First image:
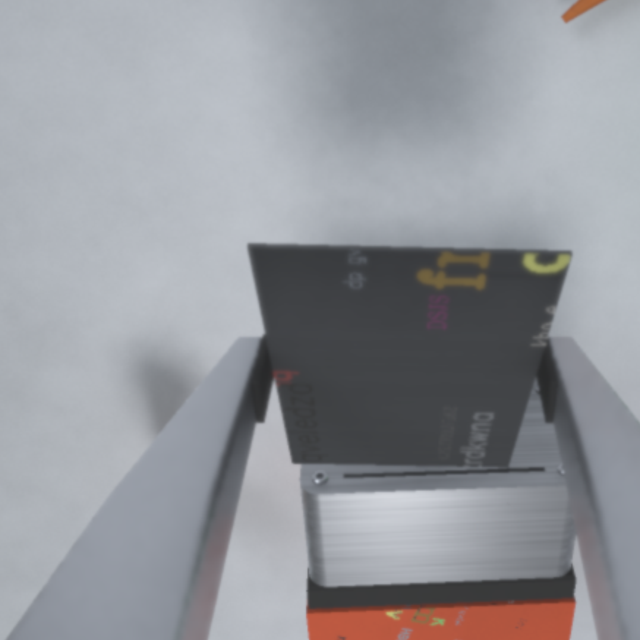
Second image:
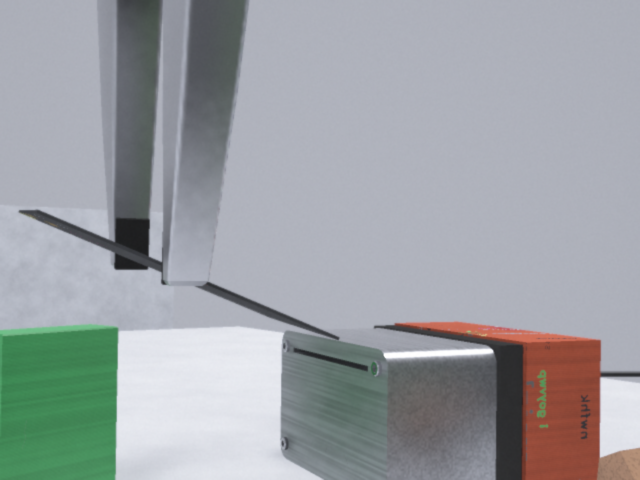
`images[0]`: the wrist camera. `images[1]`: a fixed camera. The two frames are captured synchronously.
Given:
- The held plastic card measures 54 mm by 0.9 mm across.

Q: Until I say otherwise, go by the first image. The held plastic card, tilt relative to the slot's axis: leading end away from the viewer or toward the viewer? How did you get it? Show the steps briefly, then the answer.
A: If it were straight, the held plastic card would be seen about 46° from end-on
It's seen about 24° from end-on
Its tail end leans 46 - 24 = 22° toward the viewer, so its leading end points away from the viewer
Answer: away
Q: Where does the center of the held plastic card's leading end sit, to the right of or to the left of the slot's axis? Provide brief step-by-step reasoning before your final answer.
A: Leading end at (400, 464), slot at (444, 472)
Gap along the axis ≈ 14.5 mm
Pushed straight in, it lands at (400, 505)
Its miss has a component of 43.5 px to the left
Scale that way ≈ 3.77 px/mm
Offset = 43.5 / 3.77 = 11.5 mm
Answer: left
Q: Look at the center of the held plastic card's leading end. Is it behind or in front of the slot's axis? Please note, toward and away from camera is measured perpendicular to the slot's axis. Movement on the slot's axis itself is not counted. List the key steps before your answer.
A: The first image: leading end at (400, 464), slot at (444, 472)
The second image: leading end at (302, 326), slot at (327, 358)
Let g be the gap along the axis, d the offset away from the first image's camera, and s the offset to the right in the first image
s ≈ -11.5 mm
In the first image it looks 1.6 mm out along the axis: 0.72 g + 0.7 d + 0.02 s = 1.6
In the second image it looks -9.7 mm across the axis (down is positive): 0.98 d - 0.19 s = -9.7
Solving: g = 14.3 mm, d = -12.1 mm
Answer: in front
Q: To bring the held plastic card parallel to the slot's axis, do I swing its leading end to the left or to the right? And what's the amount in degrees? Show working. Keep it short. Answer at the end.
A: Leading end at (400, 464)
50 mm back along its center line: (405, 360)
If it were straight, that would be at (398, 295)
The difference has a component of 8.9 px to the right
At about 4.78 px/mm, that's 8.9 / 4.78 = 1.9 mm
Its tail end leans asin(1.9 / 50) = 2° that way, so its leading end points to the left
Answer: right, 2°
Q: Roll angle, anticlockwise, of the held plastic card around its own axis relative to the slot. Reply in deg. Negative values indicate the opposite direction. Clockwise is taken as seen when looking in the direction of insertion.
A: -3
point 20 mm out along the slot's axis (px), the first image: (446, 416)
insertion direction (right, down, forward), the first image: [0.00, 0.83, 0.56]
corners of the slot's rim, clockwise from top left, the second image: (294, 347), (366, 365), (366, 371), (294, 352)
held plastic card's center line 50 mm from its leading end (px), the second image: (150, 263)
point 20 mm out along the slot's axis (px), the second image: (269, 360)
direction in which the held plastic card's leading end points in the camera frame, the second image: [0.84, 0.39, 0.37]
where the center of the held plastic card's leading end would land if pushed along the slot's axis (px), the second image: (345, 326)
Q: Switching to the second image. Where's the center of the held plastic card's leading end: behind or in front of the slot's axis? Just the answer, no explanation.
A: in front
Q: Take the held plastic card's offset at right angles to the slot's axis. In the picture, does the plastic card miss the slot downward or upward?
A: It misses upward in the picture.
